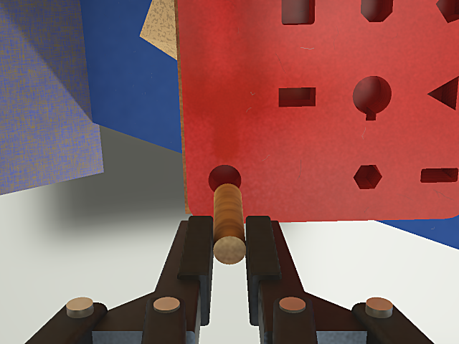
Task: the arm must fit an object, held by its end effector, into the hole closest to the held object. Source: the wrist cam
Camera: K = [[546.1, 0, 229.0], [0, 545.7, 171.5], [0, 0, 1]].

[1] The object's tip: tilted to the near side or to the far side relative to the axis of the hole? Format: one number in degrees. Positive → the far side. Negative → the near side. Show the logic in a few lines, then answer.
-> Tip at (227, 196)
30 mm back along its center line: (229, 248)
If it were straight, that would be at (227, 236)
The difference has a component of 12.0 px to the far side
At about 3.61 px/mm, that's 12.0 / 3.61 = 3.3 mm
Its back end leans asin(3.3 / 30) = 6° that way, so its tip points to the near side
So: -6
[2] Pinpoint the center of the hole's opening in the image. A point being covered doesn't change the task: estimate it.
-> (224, 180)
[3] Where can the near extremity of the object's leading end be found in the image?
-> (227, 183)
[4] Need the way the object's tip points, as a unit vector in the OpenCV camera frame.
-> [-0.02, -0.40, 0.92]
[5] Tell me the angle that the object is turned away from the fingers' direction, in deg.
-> 7
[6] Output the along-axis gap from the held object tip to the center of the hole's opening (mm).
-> 18.1
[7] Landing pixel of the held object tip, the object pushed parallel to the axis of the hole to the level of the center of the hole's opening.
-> (227, 177)
